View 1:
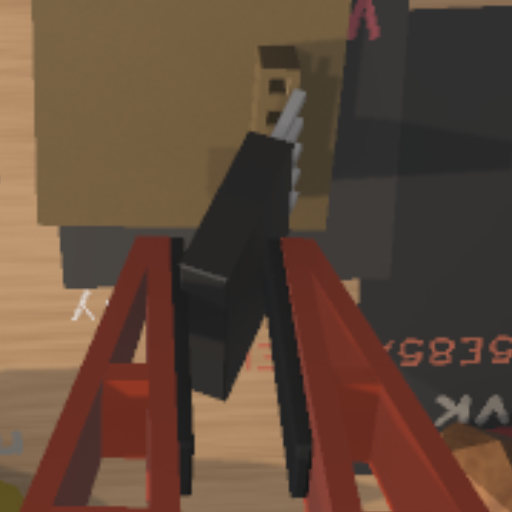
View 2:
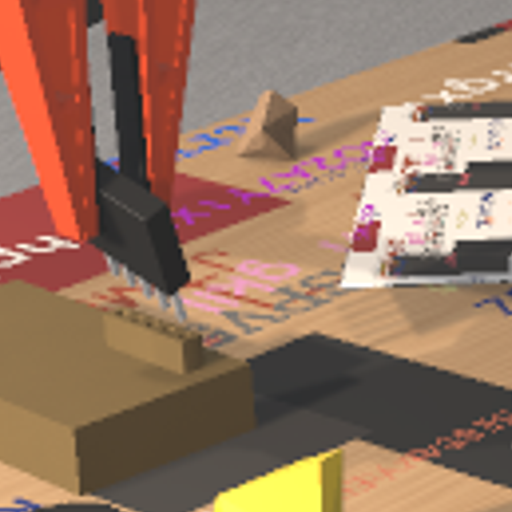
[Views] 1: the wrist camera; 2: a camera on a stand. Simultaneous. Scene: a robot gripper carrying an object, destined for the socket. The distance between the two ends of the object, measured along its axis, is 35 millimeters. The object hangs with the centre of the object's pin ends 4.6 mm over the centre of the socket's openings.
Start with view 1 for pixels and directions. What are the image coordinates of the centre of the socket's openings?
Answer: (273,149)
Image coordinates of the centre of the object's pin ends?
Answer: (296,146)
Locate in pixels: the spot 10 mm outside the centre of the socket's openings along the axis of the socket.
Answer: (280,187)
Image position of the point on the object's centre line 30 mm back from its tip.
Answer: (216,309)
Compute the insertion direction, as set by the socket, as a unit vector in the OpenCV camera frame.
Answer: [0.01, -0.53, 0.85]
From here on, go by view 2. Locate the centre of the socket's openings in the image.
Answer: (151,323)
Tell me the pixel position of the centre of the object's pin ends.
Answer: (149,295)
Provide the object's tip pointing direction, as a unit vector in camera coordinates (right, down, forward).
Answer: [0.22, 0.71, 0.67]
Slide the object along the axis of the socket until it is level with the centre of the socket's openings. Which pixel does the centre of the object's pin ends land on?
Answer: (151,316)
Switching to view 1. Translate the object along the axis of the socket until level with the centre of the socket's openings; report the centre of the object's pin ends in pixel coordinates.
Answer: (293,129)
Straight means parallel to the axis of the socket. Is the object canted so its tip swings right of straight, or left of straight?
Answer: Right
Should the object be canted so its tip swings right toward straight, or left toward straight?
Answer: Left
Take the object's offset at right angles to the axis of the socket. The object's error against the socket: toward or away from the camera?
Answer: Toward
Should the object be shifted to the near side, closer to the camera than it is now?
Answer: No
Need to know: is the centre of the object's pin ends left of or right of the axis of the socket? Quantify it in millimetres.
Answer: right, 3.2 mm
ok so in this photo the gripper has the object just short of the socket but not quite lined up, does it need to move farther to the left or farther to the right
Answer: farther to the left
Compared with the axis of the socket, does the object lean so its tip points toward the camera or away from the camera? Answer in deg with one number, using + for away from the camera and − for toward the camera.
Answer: -12
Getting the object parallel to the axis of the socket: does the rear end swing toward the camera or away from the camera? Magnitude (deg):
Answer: toward, 12 degrees
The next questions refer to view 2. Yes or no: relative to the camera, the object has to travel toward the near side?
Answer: Yes
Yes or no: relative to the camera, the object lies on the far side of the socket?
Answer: Yes
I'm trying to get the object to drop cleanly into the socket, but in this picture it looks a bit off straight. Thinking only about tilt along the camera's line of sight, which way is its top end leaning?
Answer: Toward the camera
